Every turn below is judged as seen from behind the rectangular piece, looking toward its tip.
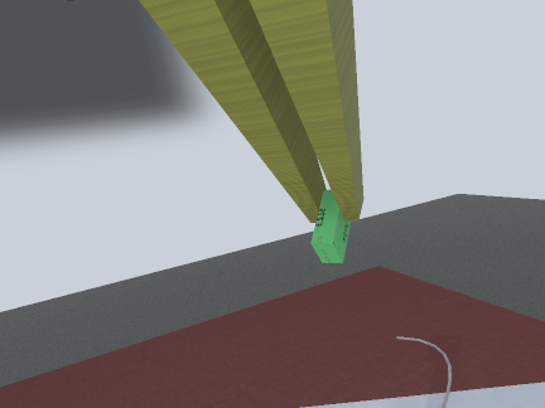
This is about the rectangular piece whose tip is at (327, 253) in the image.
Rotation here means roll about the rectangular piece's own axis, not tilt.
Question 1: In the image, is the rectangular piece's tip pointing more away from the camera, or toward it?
Toward

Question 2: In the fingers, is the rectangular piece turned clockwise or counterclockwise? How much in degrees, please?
0.1° clockwise
